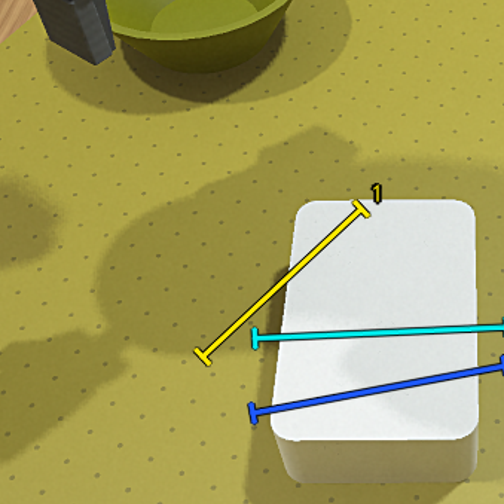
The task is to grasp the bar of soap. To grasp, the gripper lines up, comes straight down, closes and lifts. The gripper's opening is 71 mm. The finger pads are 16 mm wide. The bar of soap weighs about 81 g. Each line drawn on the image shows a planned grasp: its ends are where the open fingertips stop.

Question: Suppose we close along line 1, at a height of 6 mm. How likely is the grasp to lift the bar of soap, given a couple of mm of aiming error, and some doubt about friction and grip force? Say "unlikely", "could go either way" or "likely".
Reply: unlikely
